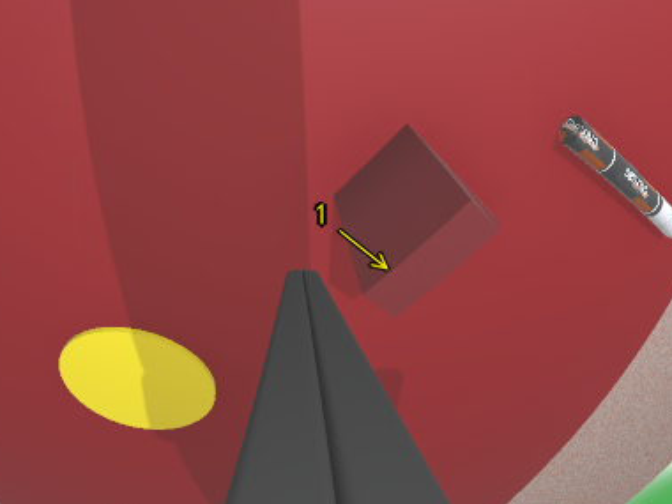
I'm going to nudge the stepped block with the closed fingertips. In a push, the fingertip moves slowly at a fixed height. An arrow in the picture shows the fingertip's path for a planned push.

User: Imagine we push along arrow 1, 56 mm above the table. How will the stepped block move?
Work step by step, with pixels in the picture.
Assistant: The push goes from (339, 230) to (386, 268).
In the picture, it goes mostly right.
The center of mass is at (415, 215). Projected to the push's height, it's at (438, 256).
The push's line passes below the center of mass.
Pushing right, below the center of mass, turns it counterclockwise.
Answer: It slides, and turns counterclockwise by about 20° (seen from above).
